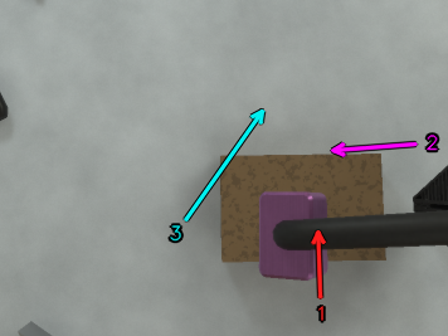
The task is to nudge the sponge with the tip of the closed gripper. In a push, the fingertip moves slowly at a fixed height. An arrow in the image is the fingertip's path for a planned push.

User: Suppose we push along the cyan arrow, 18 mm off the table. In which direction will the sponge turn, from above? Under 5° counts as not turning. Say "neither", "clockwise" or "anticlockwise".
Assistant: clockwise
